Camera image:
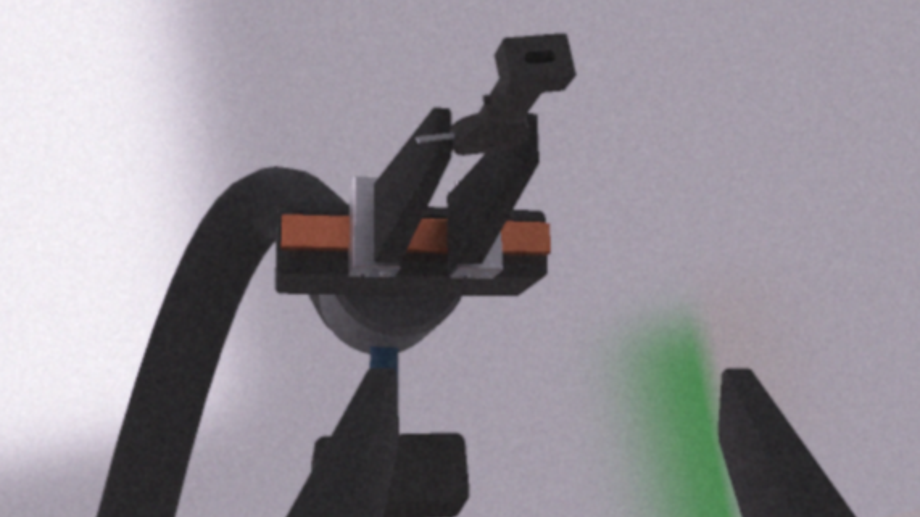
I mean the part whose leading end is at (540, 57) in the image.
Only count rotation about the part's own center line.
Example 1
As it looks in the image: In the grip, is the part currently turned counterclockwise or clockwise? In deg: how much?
10 degrees counterclockwise

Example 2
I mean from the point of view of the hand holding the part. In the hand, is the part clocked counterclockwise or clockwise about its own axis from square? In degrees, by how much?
10 degrees clockwise

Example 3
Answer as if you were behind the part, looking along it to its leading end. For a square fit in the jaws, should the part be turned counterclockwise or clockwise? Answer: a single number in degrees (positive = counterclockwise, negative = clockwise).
10

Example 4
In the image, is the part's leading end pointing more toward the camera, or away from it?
toward
